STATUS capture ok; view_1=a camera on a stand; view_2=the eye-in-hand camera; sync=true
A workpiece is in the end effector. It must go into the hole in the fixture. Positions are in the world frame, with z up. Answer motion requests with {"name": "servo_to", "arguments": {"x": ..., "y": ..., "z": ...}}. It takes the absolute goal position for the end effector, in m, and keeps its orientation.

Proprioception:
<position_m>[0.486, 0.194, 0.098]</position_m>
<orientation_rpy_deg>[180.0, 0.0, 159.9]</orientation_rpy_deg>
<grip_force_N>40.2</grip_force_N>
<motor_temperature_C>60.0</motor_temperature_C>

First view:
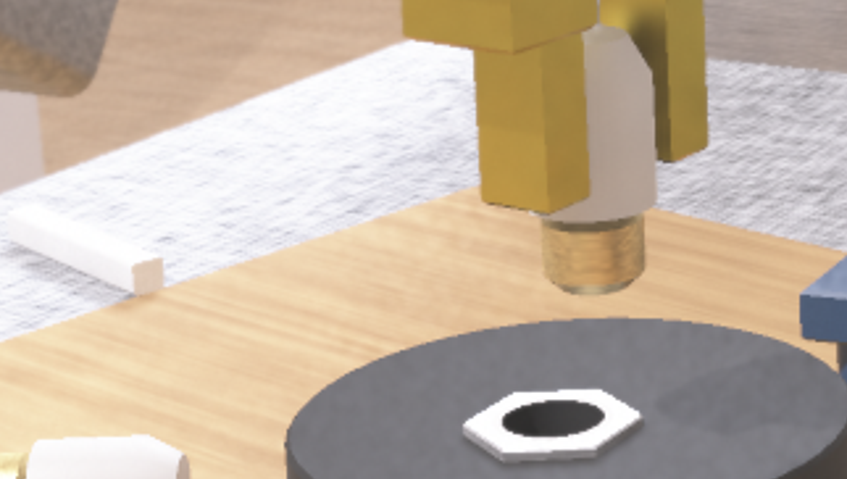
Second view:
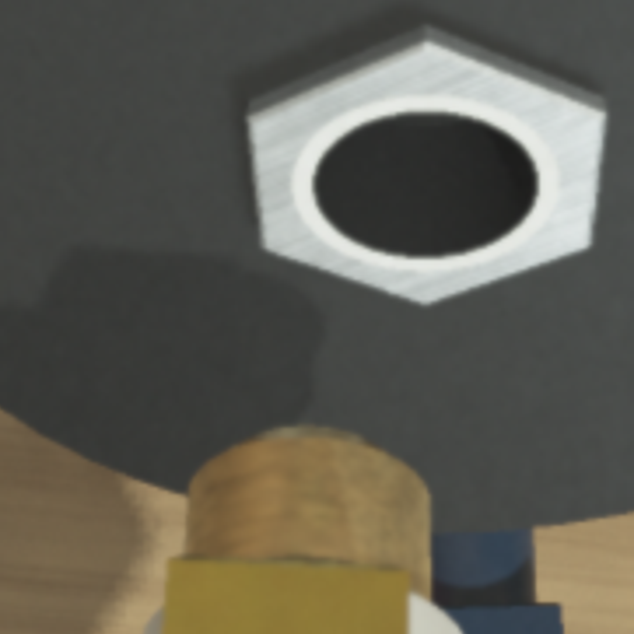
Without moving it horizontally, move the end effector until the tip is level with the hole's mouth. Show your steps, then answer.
Now at [0.486, 0.194, 0.098]
Move by [0.000, 0.000, -0.024]
x: 0.486 + 0.000 = 0.486
y: 0.194 + 0.000 = 0.194
z: 0.098 - 0.024 = 0.074
Final answer: {"name": "servo_to", "arguments": {"x": 0.486, "y": 0.194, "z": 0.074}}

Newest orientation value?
[180.0, 0.0, 159.9]

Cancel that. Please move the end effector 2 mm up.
{"name": "servo_to", "arguments": {"x": 0.486, "y": 0.194, "z": 0.100}}
